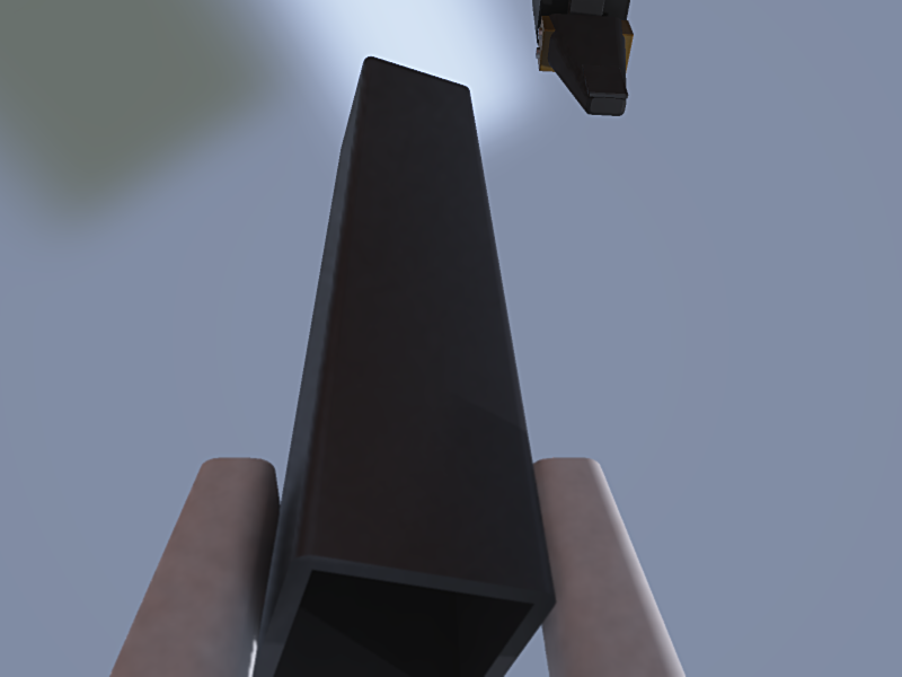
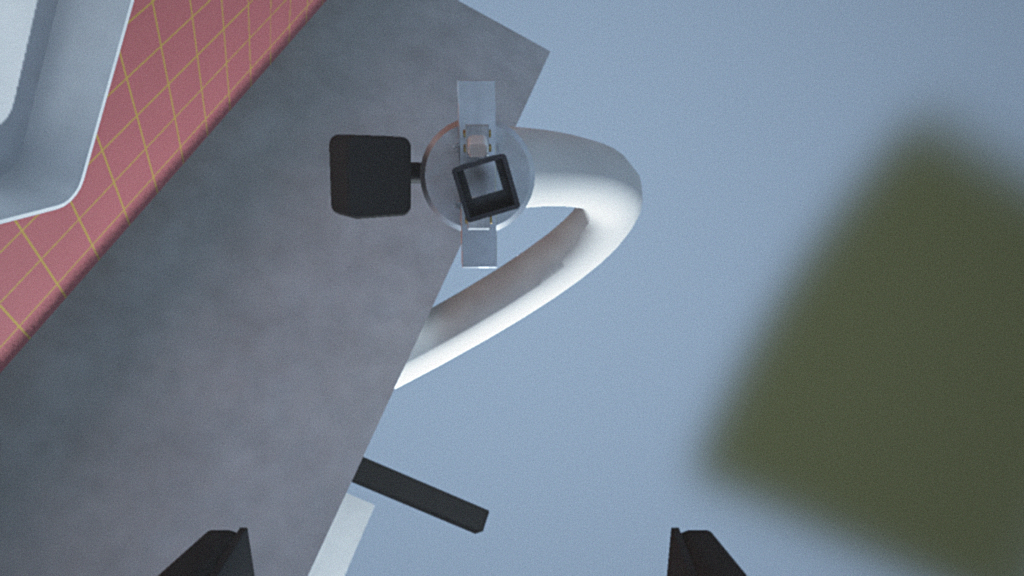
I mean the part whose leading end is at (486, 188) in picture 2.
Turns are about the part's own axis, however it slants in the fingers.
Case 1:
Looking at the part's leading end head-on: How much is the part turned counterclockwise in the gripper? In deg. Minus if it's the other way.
16

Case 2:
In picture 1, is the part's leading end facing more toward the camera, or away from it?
away

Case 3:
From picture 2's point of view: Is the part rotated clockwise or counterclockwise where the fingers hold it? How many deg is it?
16° counterclockwise
